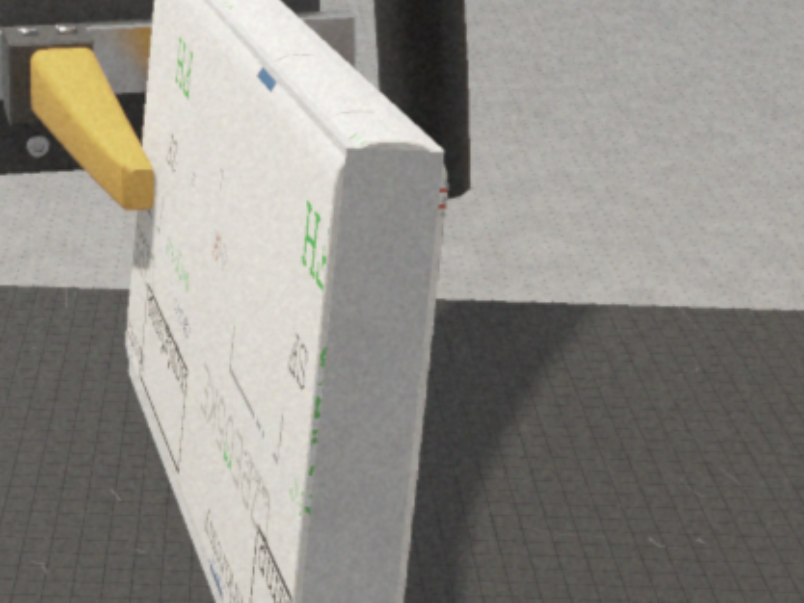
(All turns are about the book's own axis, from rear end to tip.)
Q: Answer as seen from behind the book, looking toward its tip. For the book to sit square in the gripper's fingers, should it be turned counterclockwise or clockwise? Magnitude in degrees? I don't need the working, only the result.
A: 5.5° clockwise

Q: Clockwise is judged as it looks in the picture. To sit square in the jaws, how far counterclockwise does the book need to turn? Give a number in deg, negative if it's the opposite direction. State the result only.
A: 5.5
